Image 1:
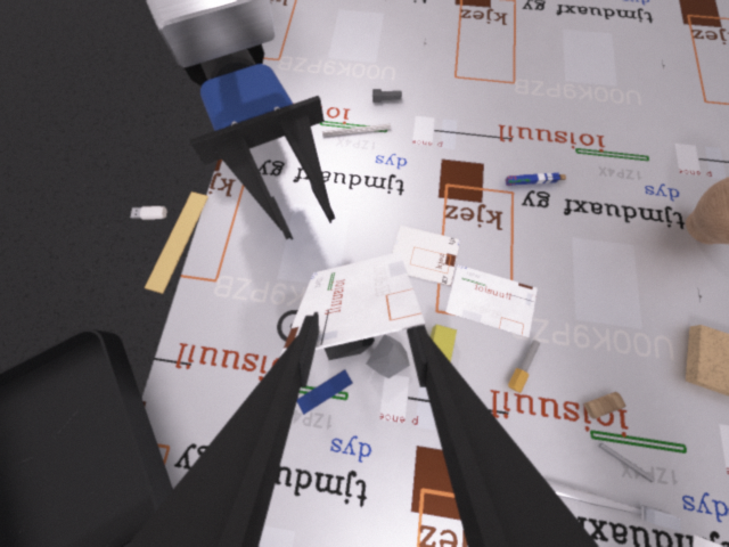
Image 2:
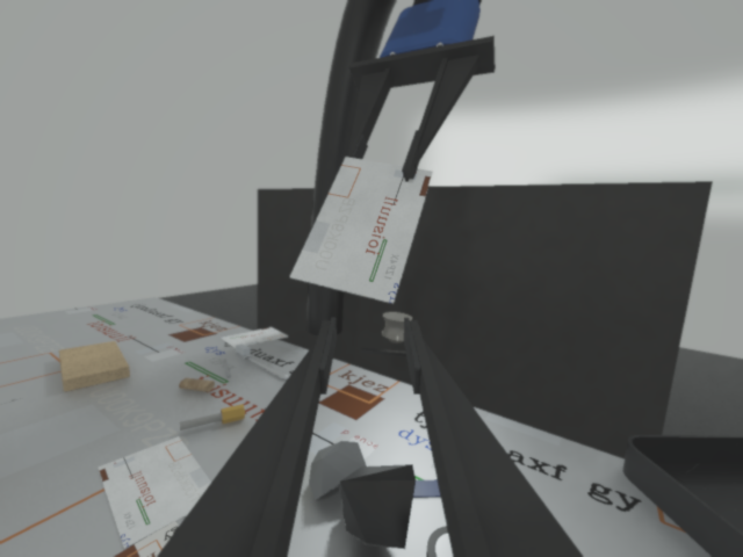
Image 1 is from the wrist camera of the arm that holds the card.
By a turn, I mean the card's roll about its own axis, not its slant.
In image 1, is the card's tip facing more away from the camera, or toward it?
away
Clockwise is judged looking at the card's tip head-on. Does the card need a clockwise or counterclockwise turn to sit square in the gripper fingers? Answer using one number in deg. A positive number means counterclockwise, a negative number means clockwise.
15
